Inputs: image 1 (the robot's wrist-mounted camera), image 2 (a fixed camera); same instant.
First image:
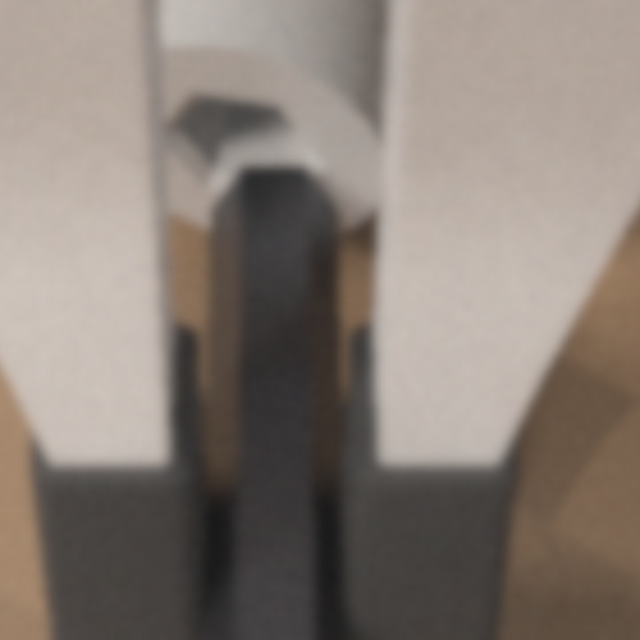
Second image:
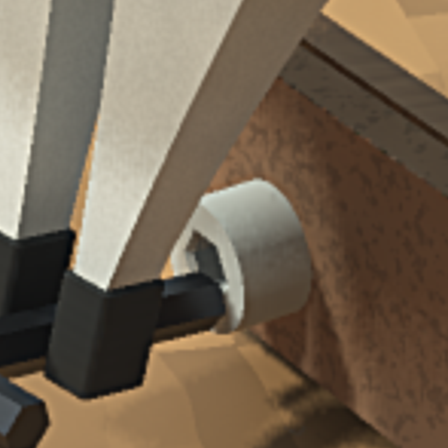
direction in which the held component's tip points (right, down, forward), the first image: [0.00, -0.79, 0.61]
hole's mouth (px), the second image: [205, 268]
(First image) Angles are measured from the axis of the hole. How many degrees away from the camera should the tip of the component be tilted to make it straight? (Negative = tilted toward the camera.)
-17°
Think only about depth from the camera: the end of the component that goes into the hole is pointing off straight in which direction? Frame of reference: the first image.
Away from the camera
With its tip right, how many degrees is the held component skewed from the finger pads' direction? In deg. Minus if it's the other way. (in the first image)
0
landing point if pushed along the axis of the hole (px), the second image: [214, 297]
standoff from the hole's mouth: 1 mm
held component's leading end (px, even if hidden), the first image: [274, 205]
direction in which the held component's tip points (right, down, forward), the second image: [0.76, -0.16, 0.63]
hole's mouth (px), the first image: [240, 149]
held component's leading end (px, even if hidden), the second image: [206, 300]
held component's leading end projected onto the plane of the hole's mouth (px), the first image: [279, 189]
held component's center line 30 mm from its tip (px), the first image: [274, 532]
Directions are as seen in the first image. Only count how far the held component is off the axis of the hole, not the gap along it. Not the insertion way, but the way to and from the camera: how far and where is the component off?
3 mm too far from the camera
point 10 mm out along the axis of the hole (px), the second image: [146, 287]
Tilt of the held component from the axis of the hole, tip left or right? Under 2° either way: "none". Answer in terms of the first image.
left
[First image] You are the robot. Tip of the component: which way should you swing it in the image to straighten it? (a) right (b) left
a
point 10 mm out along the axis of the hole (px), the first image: [203, 271]
